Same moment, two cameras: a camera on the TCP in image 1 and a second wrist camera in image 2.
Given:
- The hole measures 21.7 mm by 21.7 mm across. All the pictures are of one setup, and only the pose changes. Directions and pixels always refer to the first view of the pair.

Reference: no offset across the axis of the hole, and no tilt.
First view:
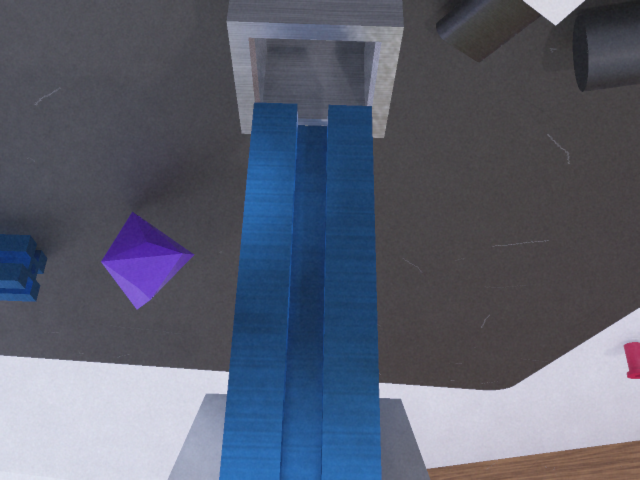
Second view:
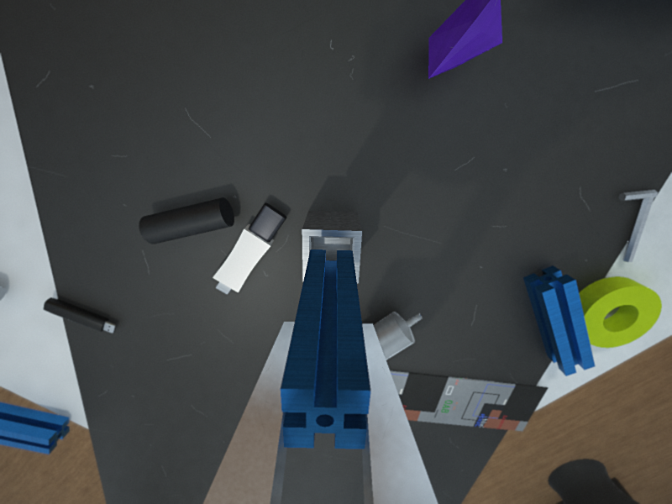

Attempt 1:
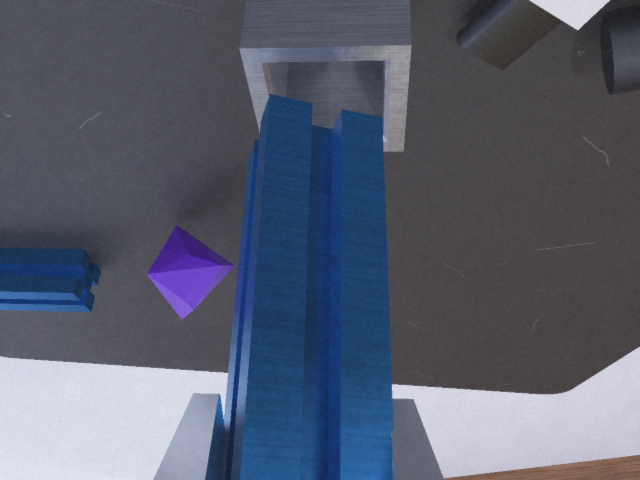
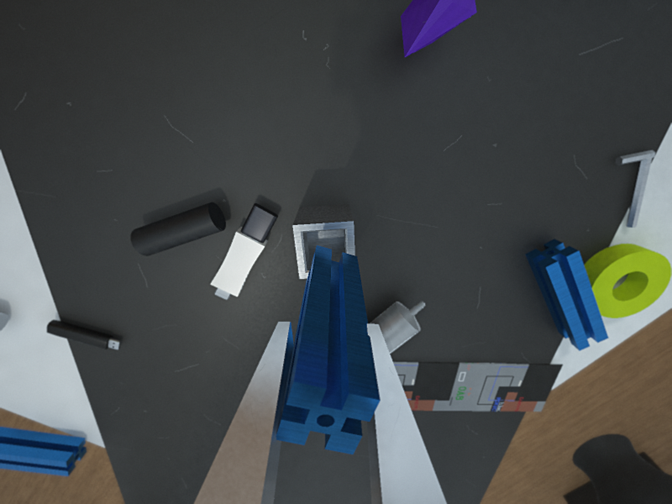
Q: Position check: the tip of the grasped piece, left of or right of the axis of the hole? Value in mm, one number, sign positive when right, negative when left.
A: -3
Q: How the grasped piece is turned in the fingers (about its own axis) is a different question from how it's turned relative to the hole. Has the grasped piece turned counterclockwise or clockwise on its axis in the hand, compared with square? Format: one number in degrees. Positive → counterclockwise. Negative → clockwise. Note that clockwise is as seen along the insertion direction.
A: -14.8
